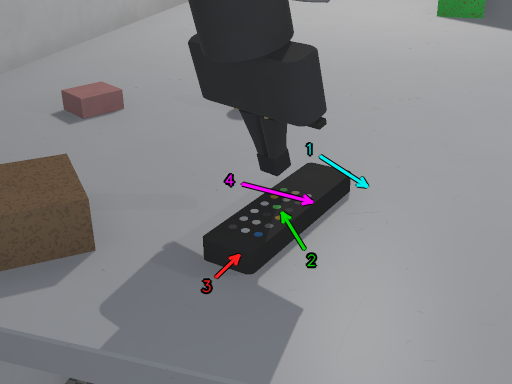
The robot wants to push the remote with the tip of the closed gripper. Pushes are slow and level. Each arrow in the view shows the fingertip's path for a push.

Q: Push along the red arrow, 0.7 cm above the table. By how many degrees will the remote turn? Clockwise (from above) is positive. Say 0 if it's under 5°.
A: 0
